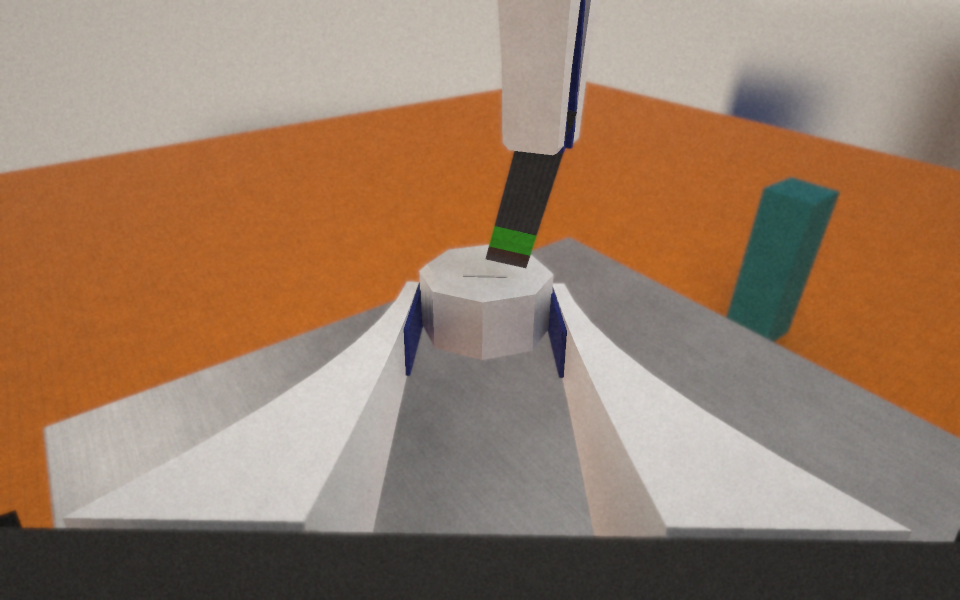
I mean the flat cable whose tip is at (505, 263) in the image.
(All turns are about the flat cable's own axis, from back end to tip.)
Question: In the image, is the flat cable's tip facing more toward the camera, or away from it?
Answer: Away

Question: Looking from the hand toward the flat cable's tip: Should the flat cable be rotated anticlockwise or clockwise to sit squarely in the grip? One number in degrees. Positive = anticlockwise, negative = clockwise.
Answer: -25

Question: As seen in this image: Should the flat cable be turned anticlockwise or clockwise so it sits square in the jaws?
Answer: Clockwise

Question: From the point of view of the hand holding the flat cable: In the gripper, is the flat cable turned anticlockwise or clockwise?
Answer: Anticlockwise

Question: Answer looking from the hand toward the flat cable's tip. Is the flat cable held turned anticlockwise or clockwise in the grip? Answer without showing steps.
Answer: Anticlockwise
